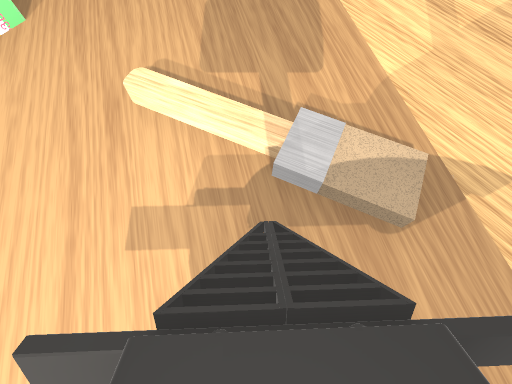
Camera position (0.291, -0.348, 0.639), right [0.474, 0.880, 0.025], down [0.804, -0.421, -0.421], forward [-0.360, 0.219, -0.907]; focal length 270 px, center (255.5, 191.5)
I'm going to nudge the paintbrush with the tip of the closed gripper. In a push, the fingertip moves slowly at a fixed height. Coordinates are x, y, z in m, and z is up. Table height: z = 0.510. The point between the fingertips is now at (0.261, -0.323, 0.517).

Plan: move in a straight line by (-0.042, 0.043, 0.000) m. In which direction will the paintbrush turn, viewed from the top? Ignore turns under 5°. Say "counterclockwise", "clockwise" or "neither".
counterclockwise
